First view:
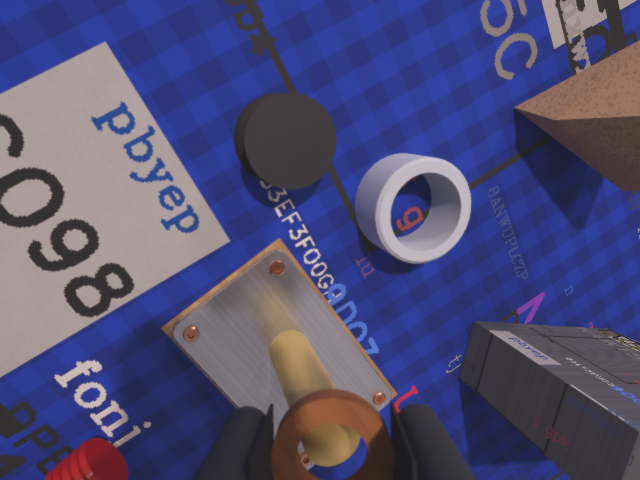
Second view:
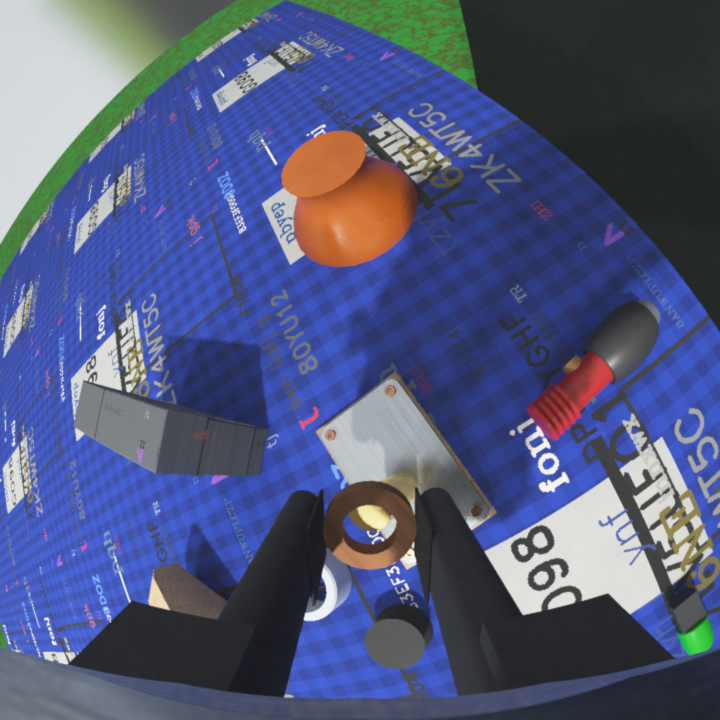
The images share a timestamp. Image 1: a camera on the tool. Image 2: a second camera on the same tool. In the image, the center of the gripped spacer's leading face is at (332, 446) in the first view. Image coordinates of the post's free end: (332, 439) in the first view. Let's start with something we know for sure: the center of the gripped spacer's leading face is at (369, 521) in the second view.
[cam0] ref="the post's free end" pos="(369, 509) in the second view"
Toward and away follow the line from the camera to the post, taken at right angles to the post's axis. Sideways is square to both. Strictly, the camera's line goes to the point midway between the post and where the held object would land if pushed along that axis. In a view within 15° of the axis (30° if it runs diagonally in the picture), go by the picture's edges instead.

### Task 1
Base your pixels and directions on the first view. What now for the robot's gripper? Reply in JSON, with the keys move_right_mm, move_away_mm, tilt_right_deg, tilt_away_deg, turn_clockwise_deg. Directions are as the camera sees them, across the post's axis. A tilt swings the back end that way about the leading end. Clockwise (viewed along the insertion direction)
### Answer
{"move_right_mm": 0.7, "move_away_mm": 3.1, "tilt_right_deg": 10, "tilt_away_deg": 18, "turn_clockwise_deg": 0}
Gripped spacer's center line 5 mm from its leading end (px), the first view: (332, 456)
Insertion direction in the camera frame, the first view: [-0.26, -0.19, 0.94]
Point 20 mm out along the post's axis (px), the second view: (347, 522)
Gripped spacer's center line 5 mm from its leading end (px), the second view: (369, 528)
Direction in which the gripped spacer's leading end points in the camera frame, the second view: [0.02, 0.00, 1.00]
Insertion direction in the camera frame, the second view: [0.30, 0.20, 0.93]
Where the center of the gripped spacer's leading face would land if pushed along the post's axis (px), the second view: (374, 517)
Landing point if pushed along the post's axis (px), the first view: (325, 431)
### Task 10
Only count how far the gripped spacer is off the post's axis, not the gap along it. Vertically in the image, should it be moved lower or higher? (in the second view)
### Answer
Higher
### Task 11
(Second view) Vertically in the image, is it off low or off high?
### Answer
Low
